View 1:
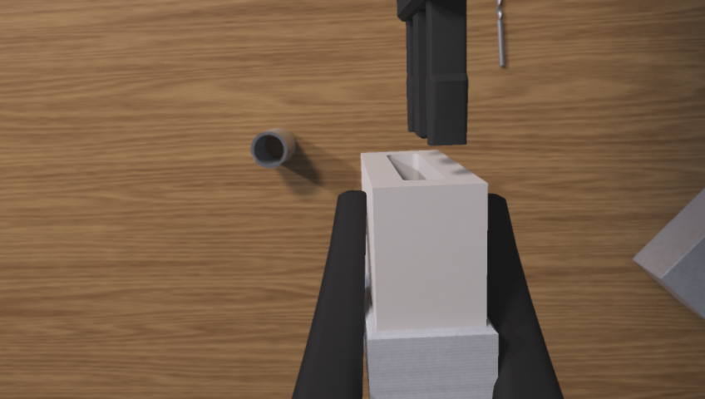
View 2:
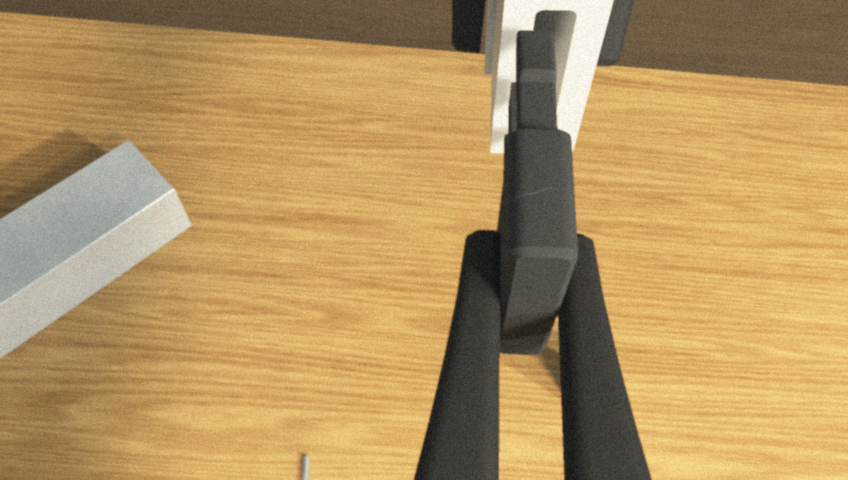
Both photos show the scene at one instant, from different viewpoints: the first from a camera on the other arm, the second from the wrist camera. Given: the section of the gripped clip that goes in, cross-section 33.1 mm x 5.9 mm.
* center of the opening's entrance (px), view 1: (411, 165)
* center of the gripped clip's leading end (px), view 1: (433, 136)
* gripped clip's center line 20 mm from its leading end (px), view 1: (432, 21)
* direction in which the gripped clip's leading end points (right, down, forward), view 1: [0.04, 0.98, 0.20]
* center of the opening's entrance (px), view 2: (544, 81)
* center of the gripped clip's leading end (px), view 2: (526, 93)
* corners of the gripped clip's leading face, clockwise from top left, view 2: (517, 29), (554, 30), (533, 145), (503, 144)
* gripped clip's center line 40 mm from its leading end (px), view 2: (529, 298)
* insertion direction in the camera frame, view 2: [0.06, -0.87, 0.49]
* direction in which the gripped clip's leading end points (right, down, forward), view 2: [0.06, -0.87, 0.49]
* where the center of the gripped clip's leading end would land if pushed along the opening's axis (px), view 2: (525, 70)
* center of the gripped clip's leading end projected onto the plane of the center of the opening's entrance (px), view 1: (433, 166)

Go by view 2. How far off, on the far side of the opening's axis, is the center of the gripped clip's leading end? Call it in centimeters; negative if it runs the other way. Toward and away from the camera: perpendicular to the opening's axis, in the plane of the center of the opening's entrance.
-0.3

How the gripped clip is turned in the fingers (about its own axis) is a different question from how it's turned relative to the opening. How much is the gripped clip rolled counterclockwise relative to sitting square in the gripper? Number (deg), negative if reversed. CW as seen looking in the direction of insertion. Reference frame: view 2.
0
